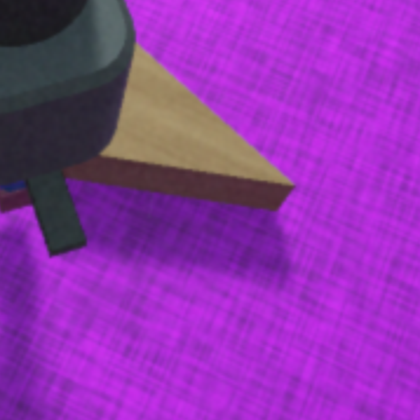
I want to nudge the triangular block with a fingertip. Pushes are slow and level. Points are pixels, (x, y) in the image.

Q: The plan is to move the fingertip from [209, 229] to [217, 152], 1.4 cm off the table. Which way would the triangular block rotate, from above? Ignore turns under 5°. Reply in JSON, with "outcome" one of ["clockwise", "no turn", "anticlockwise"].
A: {"outcome": "anticlockwise"}

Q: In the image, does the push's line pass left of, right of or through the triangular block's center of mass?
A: Right of it

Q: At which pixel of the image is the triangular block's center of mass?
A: [149, 133]
